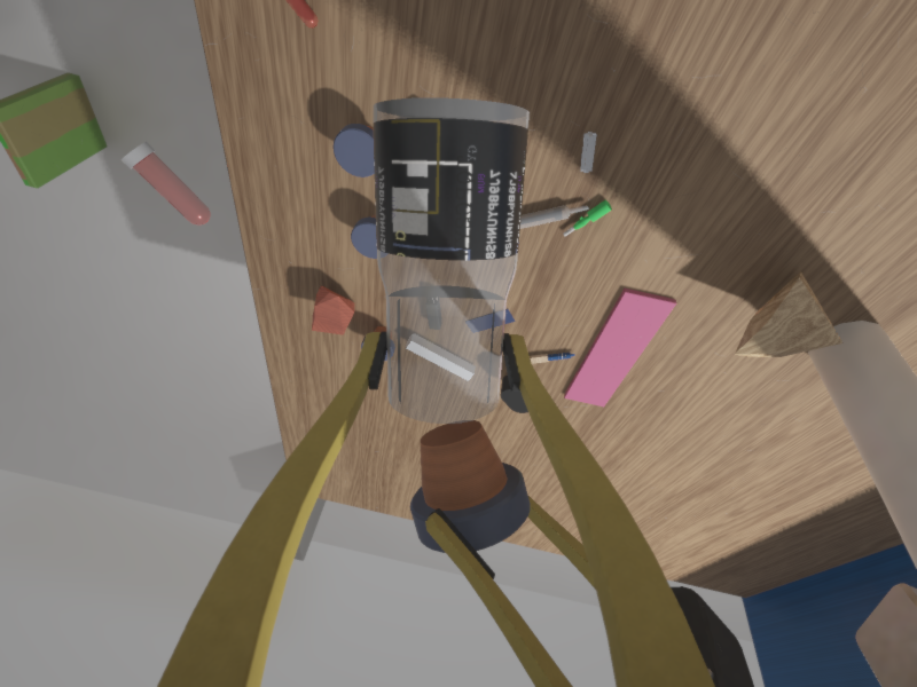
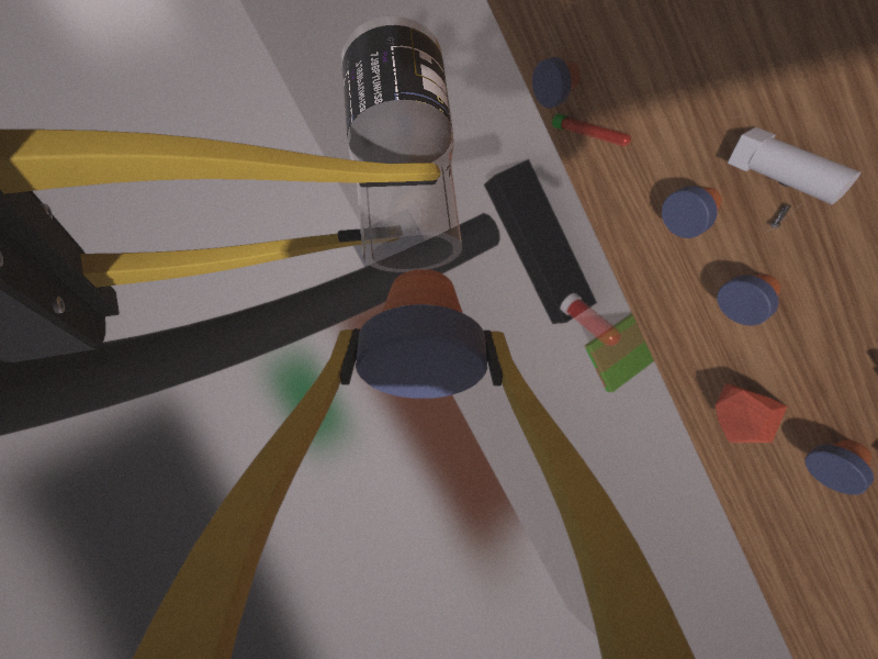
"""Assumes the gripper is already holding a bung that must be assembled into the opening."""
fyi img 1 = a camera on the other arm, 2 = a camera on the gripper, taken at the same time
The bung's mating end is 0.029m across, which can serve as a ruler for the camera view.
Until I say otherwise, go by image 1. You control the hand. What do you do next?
Tilt the bung's rear end 16° left and 13° farther from the camera, pivoting on its leading end. Move the bung 2.7 mm left and 1.3 mm closer to the camera. Then slide it straight in.
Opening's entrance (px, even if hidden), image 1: (443, 395)
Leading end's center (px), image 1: (450, 432)
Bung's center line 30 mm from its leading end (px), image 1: (472, 512)
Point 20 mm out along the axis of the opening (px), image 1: (442, 447)
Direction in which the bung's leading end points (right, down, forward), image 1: [-0.25, -0.96, -0.13]
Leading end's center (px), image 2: (422, 289)
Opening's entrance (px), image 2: (412, 253)
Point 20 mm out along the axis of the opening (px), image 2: (418, 306)
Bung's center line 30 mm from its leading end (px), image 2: (422, 365)
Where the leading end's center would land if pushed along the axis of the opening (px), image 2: (418, 250)
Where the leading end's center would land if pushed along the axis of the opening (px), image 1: (452, 393)
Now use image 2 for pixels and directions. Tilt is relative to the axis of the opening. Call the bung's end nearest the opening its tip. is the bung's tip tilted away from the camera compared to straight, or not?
yes
